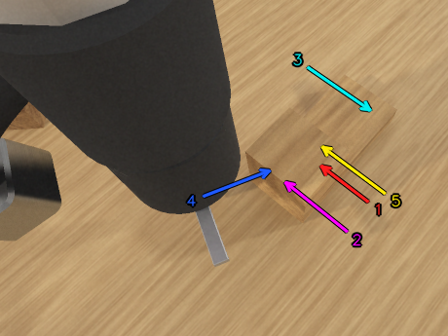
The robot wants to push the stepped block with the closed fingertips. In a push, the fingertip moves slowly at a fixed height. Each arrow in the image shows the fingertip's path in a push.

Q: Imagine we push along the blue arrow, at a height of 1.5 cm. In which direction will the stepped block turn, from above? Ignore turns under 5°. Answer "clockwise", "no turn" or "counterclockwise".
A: no turn
